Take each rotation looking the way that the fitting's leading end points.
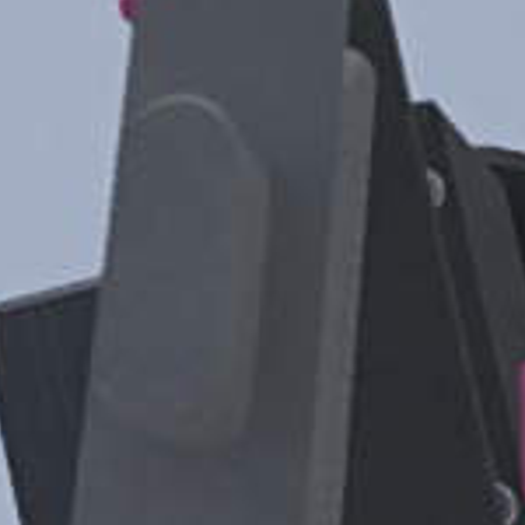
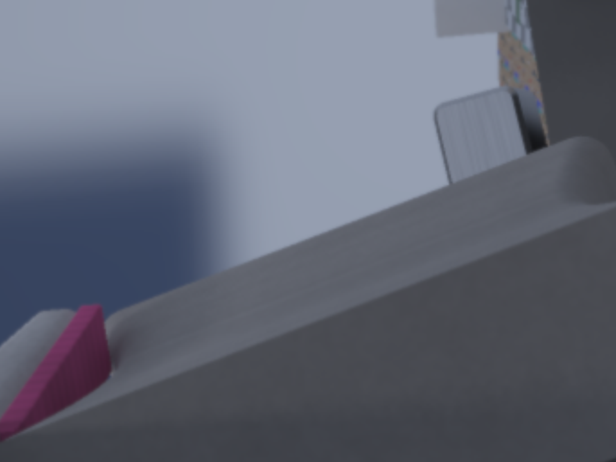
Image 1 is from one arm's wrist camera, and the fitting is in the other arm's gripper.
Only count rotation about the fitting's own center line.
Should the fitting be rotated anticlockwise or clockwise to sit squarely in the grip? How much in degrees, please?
clockwise, 16 degrees

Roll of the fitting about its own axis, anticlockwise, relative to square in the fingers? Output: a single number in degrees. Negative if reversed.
16
